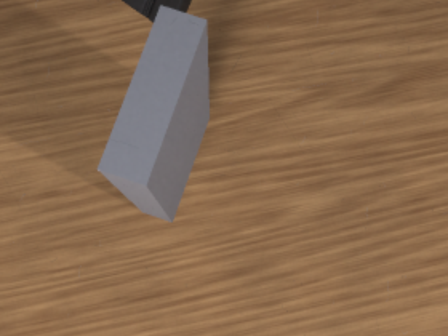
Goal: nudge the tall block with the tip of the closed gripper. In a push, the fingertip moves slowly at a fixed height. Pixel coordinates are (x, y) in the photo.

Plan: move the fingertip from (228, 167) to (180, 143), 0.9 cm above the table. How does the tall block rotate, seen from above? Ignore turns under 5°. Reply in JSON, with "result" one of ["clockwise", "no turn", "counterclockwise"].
{"result": "counterclockwise"}
